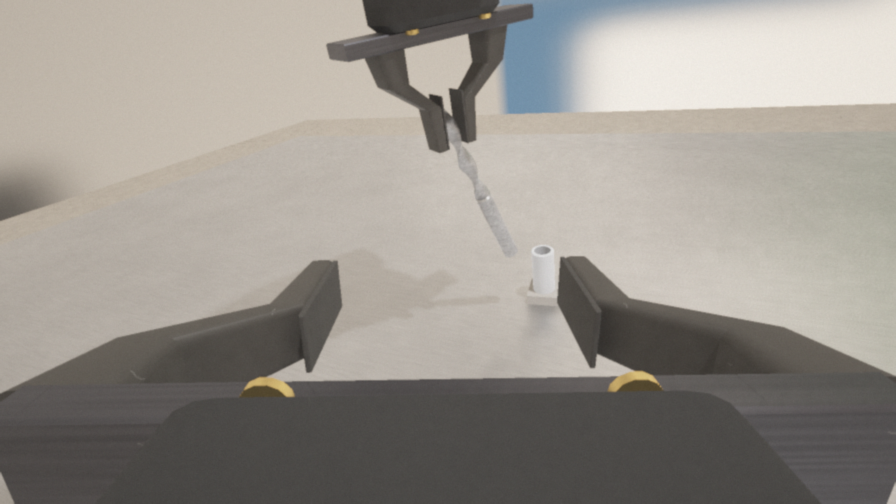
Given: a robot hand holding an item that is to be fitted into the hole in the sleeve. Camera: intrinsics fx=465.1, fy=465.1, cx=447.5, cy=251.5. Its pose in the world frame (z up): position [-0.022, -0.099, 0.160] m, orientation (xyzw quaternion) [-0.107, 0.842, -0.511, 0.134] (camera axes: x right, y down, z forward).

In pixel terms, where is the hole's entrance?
(542, 250)

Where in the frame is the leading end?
(511, 252)

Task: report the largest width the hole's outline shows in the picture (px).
17 px

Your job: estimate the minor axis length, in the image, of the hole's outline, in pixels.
9 px

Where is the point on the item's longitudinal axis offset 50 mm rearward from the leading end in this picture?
(478, 187)

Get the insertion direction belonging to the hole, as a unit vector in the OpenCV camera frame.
[0.14, 0.85, 0.51]

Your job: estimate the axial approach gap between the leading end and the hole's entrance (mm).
5 mm

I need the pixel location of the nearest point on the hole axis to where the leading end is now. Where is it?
(542, 243)

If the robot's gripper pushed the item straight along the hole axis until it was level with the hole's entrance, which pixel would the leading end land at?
(511, 260)

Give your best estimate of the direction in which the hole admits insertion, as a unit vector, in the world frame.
[0.00, -0.08, -1.00]

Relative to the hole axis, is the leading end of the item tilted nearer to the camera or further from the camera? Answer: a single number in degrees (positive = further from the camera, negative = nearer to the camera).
14

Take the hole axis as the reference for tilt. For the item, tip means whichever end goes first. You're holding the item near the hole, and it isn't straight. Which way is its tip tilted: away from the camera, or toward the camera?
away

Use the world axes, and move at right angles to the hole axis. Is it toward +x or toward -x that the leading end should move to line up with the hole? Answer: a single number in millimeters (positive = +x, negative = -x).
-16

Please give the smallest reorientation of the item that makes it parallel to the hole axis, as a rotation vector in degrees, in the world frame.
[16, -12, 1]

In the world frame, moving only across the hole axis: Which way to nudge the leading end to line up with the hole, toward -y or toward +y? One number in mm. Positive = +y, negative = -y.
-12

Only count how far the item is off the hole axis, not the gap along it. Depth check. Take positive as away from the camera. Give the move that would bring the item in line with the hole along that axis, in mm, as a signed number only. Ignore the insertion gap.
+9

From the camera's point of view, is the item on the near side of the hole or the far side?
The near side.

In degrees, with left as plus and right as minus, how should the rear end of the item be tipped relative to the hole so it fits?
-15°

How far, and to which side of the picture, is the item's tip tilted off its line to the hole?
15° to the right

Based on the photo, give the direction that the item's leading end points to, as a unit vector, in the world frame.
[-0.21, -0.35, -0.91]
